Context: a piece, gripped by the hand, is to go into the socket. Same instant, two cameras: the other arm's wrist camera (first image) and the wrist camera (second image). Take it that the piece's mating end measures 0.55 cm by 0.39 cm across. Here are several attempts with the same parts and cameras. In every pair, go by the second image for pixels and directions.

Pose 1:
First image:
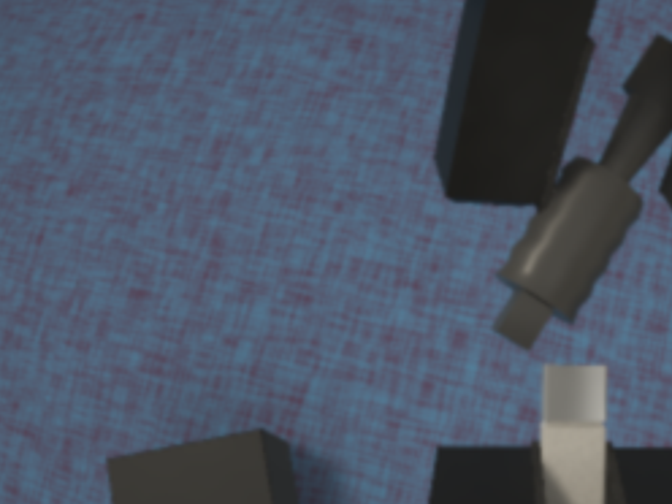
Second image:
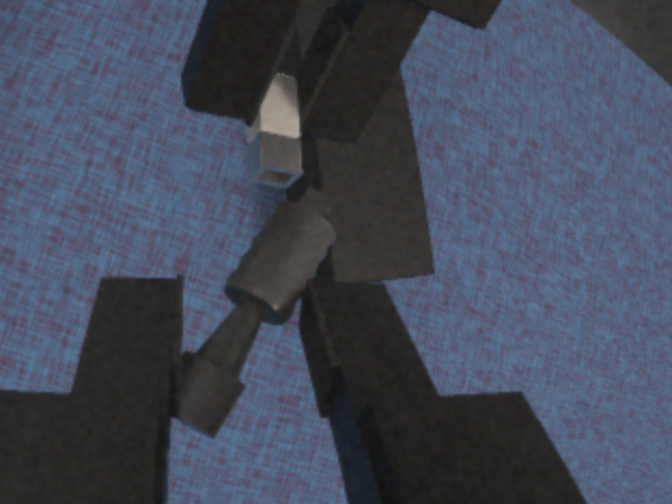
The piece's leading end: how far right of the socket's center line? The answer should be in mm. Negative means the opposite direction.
8.7
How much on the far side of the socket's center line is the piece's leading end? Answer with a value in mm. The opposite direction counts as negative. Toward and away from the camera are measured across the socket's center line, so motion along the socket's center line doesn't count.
3.2
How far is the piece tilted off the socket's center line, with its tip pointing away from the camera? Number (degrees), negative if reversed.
13.6
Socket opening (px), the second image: [274, 177]
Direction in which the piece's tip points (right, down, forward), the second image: [0.51, -0.76, 0.40]

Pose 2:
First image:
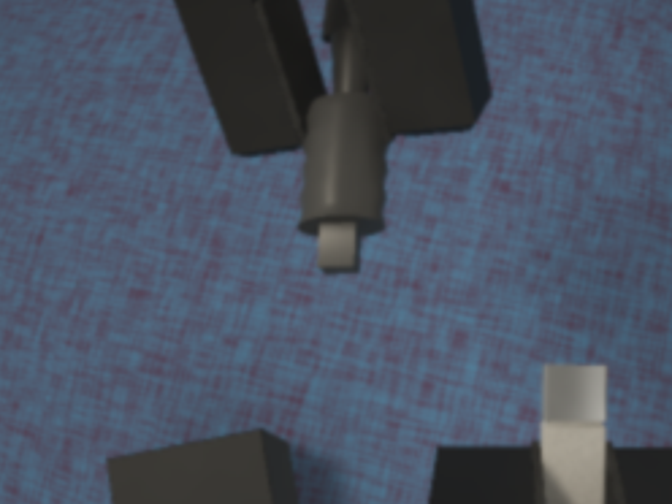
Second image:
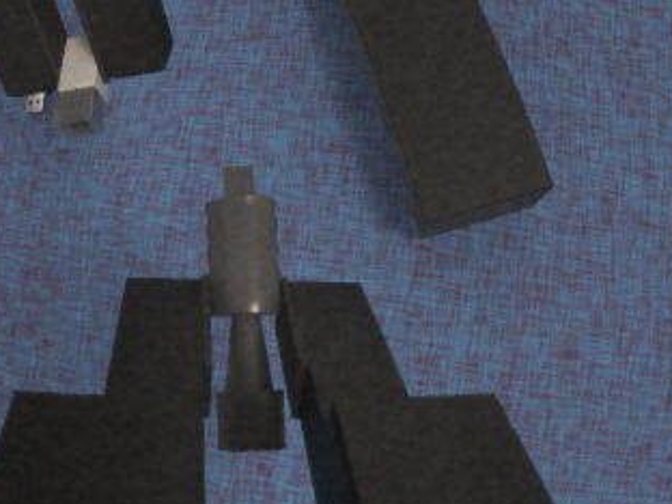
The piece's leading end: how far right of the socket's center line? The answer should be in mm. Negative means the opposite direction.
32.6
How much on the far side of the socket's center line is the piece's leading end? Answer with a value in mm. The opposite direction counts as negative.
-10.7
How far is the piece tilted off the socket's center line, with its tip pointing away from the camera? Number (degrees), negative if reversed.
-9.2
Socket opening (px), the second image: [77, 128]
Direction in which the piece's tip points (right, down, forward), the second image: [-0.04, -0.99, 0.16]
